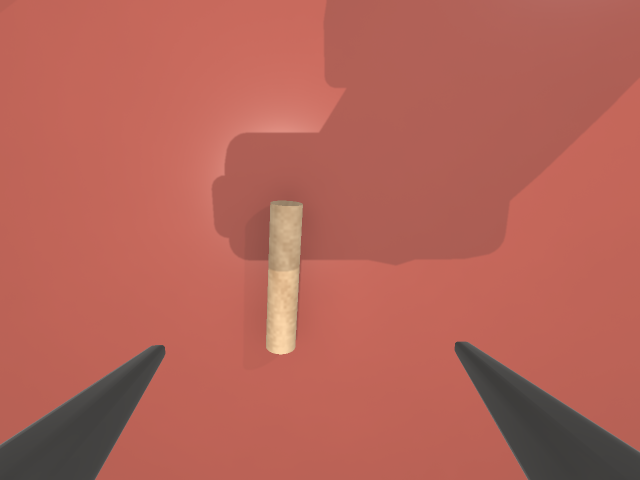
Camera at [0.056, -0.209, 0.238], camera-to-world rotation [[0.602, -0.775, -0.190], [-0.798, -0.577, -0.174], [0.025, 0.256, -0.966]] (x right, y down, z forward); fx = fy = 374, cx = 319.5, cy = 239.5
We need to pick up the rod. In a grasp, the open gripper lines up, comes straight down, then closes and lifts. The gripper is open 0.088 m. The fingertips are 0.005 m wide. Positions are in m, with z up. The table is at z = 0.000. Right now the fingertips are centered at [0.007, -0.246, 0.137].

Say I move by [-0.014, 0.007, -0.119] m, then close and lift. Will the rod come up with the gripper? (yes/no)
no

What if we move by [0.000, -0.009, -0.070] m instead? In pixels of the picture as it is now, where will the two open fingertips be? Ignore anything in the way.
[235, 281] and [414, 280]

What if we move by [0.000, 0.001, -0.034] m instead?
[195, 300] and [419, 298]

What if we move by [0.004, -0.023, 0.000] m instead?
[236, 380] and [516, 376]

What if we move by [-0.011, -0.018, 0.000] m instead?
[197, 406] and [473, 401]

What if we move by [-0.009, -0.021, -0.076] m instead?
[247, 304] and [417, 302]

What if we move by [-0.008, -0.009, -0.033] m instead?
[205, 331] and [426, 329]

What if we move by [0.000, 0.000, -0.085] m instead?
[226, 261] and [394, 260]
